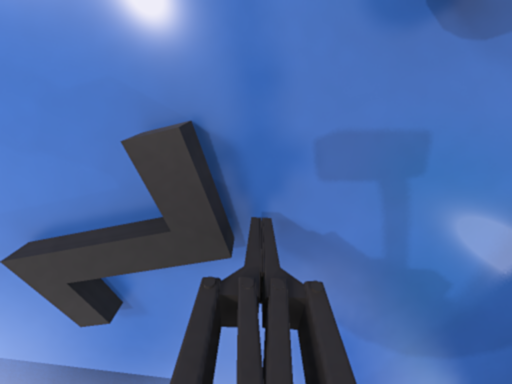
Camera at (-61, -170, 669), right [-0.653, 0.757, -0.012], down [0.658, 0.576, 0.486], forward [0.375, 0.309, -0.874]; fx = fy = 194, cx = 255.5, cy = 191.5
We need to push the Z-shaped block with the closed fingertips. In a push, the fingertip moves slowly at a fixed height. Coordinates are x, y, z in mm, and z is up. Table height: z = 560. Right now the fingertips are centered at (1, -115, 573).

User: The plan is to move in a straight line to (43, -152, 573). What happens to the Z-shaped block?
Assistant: It slides along with almost no turn.

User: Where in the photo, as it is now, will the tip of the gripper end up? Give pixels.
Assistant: (175, 240)
